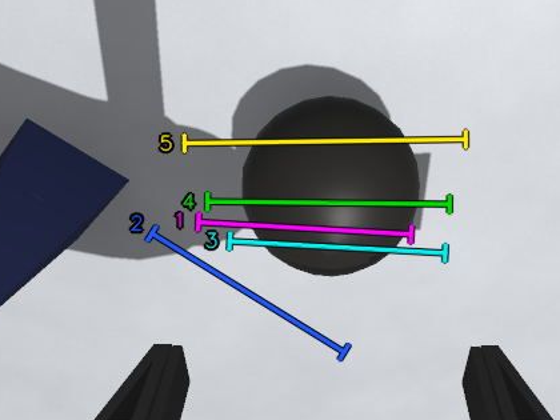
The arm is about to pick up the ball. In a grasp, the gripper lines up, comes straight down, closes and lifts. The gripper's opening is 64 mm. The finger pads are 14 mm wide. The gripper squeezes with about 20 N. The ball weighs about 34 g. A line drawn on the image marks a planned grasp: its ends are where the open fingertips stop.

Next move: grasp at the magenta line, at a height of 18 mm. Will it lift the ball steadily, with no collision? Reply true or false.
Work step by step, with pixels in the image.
Open fingertips: (198, 222) and (411, 234)
Way in: clear.
The fingers overlap it by 24 mm from their tips.
They meet a corner or a slope.
That's too steep for friction to hold.
Answer: false
